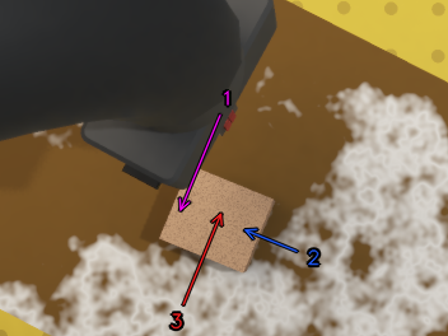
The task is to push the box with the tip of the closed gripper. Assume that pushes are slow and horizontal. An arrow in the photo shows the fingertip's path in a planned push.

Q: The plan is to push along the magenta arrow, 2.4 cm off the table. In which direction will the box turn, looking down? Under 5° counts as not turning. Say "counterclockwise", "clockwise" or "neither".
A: counterclockwise
